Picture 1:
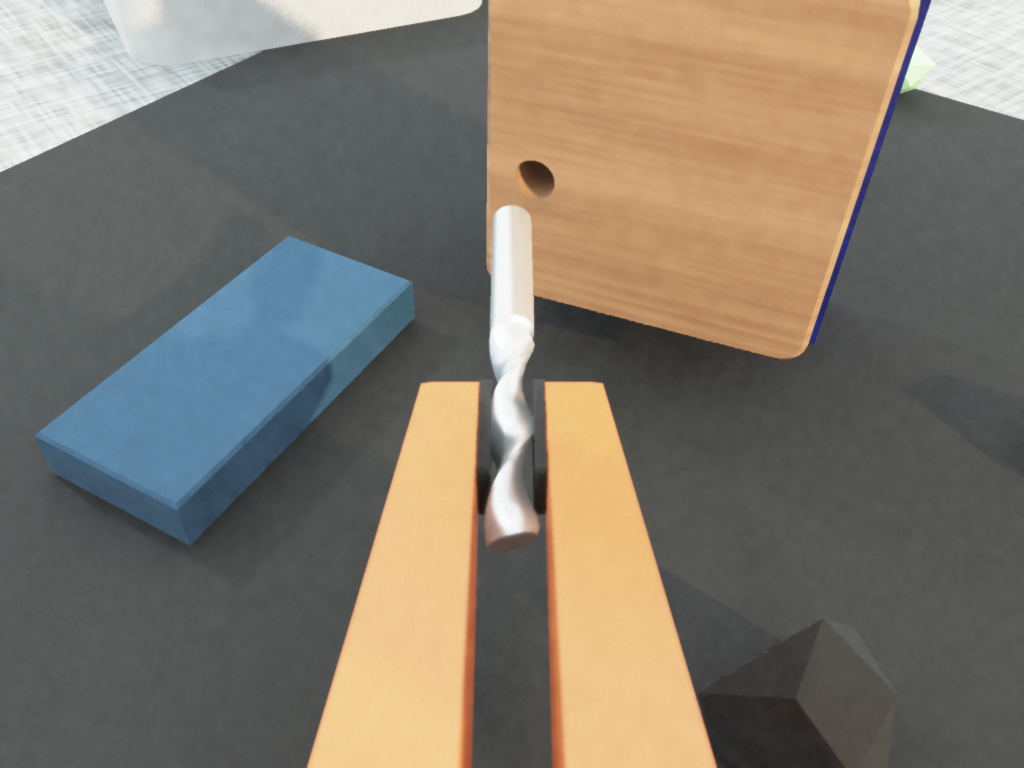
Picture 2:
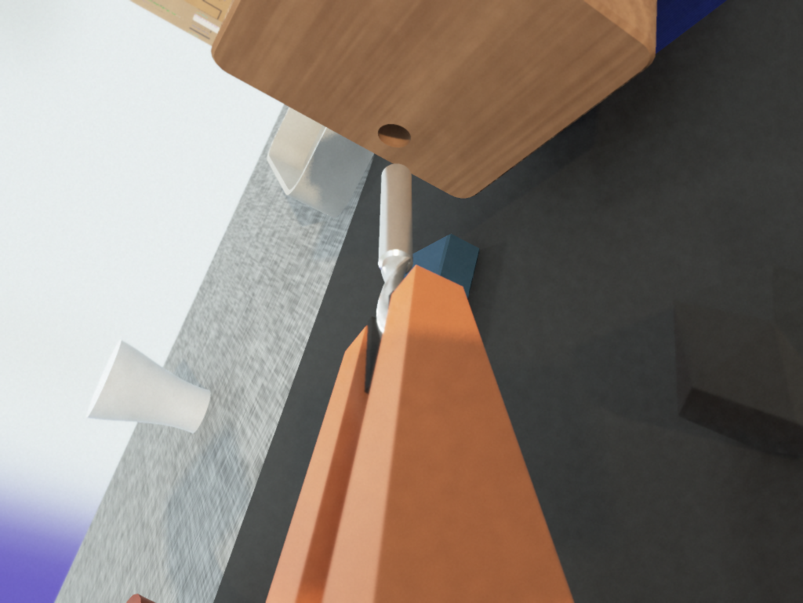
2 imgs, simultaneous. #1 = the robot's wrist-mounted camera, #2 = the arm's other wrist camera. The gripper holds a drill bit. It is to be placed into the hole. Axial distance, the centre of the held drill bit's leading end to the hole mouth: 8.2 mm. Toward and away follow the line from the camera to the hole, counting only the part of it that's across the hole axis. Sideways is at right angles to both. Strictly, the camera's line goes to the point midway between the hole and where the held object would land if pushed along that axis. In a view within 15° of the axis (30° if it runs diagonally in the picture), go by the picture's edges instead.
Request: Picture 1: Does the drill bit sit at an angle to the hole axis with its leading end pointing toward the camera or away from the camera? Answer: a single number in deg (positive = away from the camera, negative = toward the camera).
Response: 10.8
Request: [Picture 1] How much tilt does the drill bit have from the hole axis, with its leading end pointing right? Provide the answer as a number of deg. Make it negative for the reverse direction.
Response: -18.2
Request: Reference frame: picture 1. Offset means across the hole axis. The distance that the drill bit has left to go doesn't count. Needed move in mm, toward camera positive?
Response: 3 mm
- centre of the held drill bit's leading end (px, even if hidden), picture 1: (511, 219)
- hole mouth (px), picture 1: (534, 179)
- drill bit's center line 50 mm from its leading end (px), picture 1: (511, 456)
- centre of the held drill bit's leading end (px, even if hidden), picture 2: (396, 174)
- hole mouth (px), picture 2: (394, 135)
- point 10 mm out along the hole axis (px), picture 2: (384, 174)
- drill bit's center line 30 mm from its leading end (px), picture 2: (395, 273)
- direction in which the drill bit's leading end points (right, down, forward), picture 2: [0.00, -0.68, 0.73]
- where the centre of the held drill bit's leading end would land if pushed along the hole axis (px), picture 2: (404, 143)
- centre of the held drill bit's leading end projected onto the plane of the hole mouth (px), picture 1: (530, 193)
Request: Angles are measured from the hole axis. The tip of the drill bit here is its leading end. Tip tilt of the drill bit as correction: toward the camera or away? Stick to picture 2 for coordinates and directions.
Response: As correction, the tip should be tilted 19.9° toward the camera.
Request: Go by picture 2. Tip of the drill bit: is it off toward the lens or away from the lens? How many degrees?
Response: Away from the lens, 19.9°
